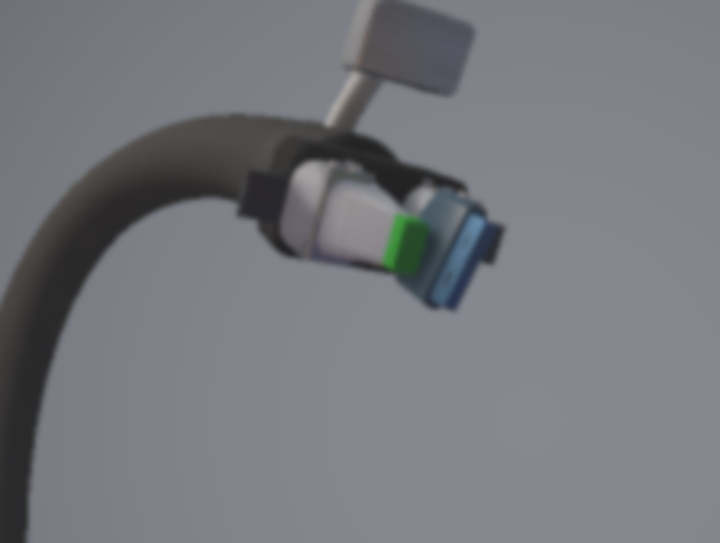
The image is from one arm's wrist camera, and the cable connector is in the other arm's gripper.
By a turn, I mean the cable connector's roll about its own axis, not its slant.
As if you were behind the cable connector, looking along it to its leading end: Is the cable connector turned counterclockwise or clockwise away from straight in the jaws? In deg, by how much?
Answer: Counterclockwise, 10.3°
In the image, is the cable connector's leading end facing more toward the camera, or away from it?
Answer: Toward
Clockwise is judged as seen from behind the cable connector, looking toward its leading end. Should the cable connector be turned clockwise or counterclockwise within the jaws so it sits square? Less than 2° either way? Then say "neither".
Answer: Clockwise
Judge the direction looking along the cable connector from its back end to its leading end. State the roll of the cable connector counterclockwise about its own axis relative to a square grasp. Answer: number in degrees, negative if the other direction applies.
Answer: 10.3
